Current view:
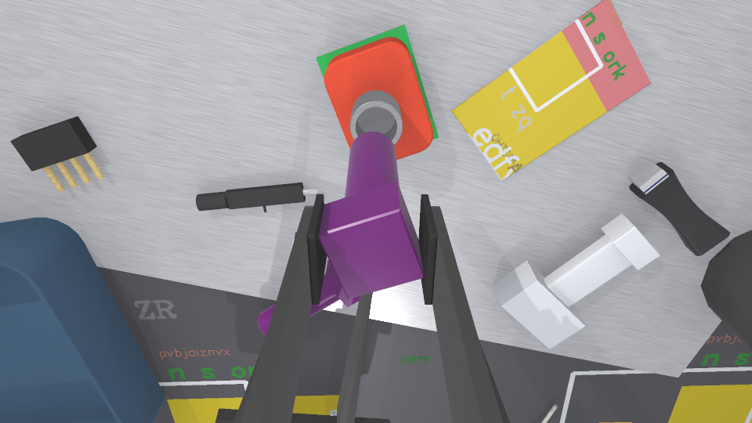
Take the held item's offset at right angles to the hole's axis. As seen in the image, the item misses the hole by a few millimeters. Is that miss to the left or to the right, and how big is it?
To the left, 1.5 mm
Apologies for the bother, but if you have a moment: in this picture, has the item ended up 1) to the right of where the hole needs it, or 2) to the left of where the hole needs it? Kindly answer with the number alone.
2
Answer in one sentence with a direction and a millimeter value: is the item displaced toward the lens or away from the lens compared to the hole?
It is displaced 1.1 mm away from the lens.
